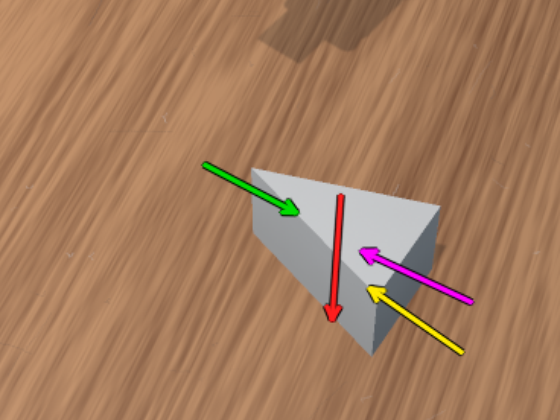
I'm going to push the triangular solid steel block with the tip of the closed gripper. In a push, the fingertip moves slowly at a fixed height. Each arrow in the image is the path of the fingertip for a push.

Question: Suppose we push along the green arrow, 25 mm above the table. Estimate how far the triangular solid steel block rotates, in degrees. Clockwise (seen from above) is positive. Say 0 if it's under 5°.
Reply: 0
